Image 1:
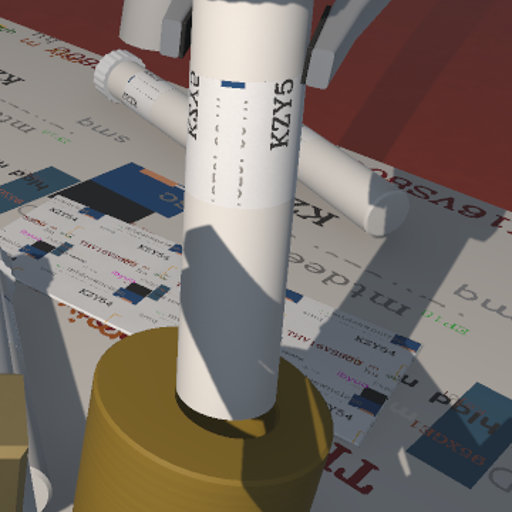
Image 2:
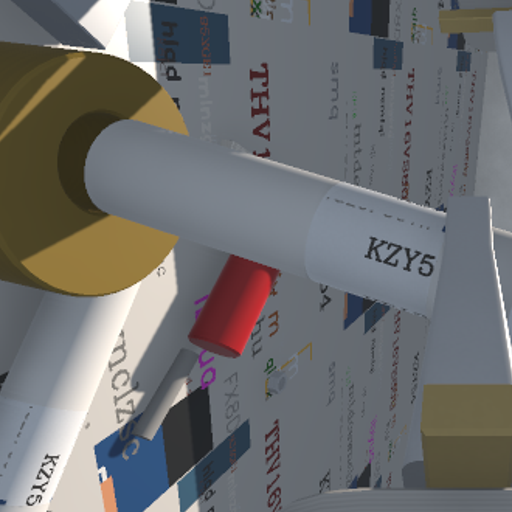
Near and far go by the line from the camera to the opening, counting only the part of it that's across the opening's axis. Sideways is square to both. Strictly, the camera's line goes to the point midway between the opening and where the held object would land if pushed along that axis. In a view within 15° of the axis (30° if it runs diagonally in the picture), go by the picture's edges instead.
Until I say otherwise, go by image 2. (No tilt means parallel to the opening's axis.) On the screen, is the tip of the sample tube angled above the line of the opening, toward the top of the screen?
Yes
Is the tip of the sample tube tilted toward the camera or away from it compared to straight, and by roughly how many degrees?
Toward the camera, 4°
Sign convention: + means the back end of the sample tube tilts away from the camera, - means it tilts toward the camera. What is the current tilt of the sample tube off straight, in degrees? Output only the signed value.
+4
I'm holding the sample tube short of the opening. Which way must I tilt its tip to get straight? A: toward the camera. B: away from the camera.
B
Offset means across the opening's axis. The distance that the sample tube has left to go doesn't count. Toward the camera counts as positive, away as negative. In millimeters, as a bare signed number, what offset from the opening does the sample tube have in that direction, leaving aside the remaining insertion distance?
-1.5
